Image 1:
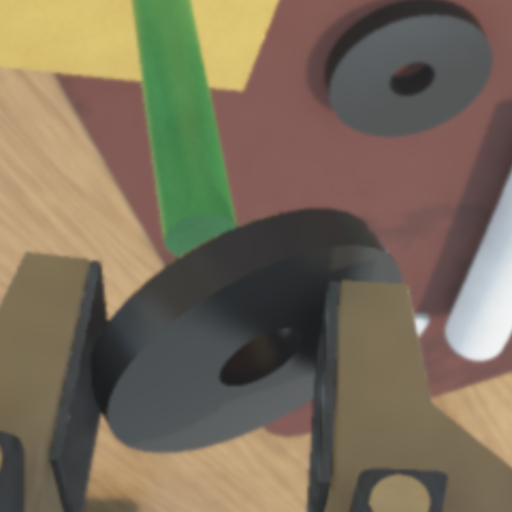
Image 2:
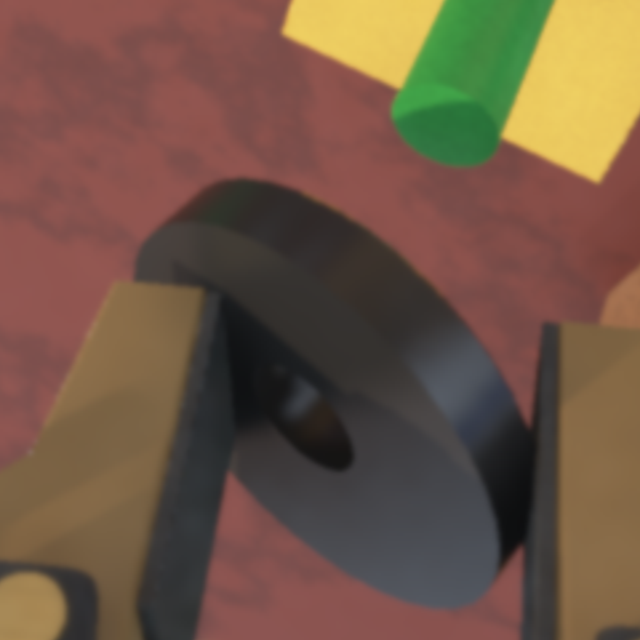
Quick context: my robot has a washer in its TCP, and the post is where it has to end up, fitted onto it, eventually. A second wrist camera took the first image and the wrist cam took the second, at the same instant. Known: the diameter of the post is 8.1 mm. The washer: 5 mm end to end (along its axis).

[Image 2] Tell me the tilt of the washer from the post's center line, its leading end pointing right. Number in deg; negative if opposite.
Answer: 18

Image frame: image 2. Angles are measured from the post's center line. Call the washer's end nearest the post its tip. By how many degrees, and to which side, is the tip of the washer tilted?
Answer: 18° to the right

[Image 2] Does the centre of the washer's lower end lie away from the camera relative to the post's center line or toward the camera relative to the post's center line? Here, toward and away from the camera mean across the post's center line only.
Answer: away

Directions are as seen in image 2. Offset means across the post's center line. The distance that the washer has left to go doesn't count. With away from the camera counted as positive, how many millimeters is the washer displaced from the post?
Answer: 7.6 mm
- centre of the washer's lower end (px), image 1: (236, 318)
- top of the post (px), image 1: (201, 236)
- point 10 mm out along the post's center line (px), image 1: (214, 312)
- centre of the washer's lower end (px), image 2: (350, 366)
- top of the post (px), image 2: (445, 126)
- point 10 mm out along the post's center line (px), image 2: (398, 231)
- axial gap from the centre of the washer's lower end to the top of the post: 16.0 mm
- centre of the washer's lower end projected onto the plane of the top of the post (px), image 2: (426, 191)
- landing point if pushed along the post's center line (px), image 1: (212, 192)
